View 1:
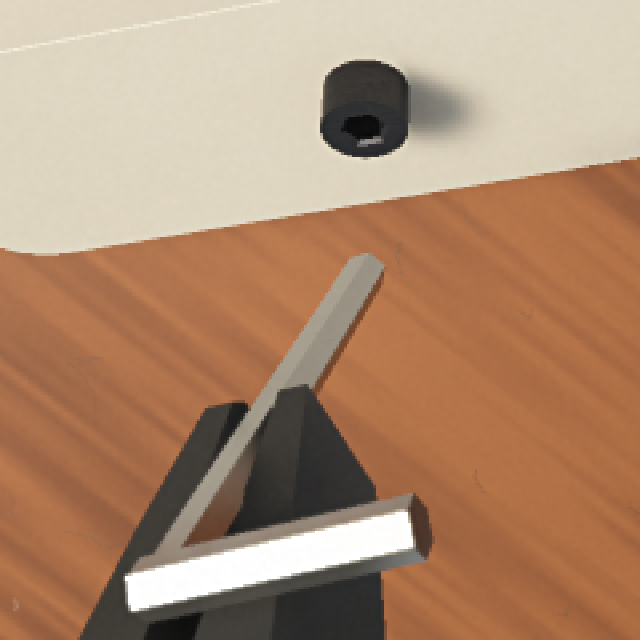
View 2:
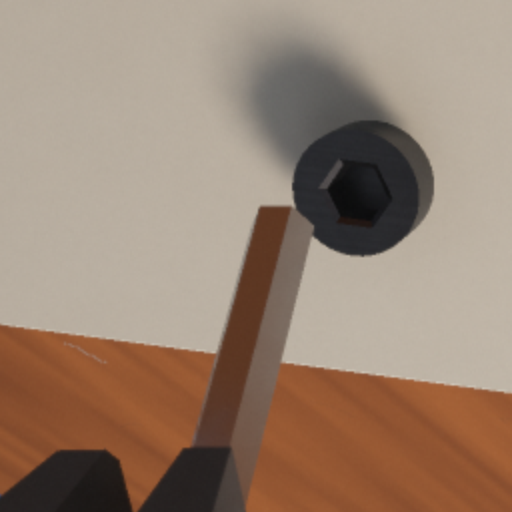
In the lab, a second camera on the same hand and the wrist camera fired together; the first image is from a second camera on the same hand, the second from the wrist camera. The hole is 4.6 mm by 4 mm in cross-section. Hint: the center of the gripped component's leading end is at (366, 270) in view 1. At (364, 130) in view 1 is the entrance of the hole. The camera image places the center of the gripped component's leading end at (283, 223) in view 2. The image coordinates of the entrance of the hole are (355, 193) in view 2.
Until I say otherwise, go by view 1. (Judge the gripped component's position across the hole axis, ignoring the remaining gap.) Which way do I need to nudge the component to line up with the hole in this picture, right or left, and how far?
Left, 0.8 mm

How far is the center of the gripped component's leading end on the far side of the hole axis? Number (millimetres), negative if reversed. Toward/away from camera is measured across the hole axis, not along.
0.5

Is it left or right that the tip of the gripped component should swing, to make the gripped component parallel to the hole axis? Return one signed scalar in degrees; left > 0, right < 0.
14

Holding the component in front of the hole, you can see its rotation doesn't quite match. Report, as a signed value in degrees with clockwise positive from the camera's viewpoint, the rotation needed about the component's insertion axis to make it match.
+9 degrees

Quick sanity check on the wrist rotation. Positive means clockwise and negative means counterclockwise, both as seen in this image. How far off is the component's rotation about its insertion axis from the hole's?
-9°

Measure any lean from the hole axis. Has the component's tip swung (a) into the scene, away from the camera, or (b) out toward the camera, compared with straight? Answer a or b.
a
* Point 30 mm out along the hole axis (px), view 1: (354, 374)
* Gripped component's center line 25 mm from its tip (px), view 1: (291, 390)
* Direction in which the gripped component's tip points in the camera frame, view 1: [0.16, -0.26, 0.95]
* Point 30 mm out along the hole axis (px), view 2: (238, 272)
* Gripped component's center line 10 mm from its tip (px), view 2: (254, 335)
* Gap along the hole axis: 17.8 mm
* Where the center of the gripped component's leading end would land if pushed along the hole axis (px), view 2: (347, 183)
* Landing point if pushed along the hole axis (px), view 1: (372, 133)

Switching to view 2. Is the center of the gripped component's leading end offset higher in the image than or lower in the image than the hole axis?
Higher

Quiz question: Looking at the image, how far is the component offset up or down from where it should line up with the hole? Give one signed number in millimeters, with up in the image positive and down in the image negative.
+0.8 mm

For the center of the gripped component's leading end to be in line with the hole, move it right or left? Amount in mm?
0.5 mm right
